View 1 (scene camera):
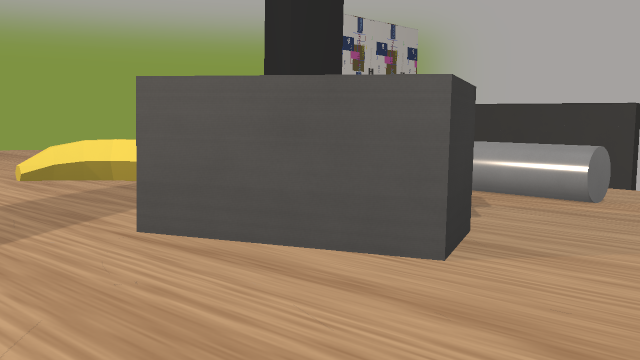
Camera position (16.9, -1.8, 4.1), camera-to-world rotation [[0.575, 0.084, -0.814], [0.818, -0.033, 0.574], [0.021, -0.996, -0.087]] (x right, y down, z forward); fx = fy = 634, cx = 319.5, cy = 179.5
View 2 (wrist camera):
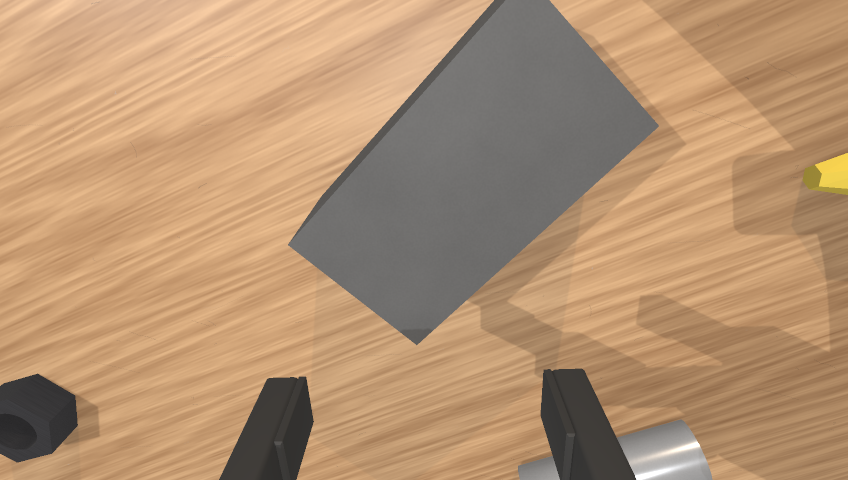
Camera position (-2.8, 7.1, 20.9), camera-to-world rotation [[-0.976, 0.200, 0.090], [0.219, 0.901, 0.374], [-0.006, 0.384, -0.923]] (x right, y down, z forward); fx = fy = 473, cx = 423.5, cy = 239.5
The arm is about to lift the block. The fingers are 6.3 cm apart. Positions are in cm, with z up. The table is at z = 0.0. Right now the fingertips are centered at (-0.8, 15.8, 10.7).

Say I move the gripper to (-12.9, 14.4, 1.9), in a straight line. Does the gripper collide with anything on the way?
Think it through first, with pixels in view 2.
Path of the gripper's tip: (425, 395) to (707, 170)
Height above the table: 10.7 cm to 1.9 cm
After 8.5 cm, a finger hits the block at (520, 251).
Answer: Yes.
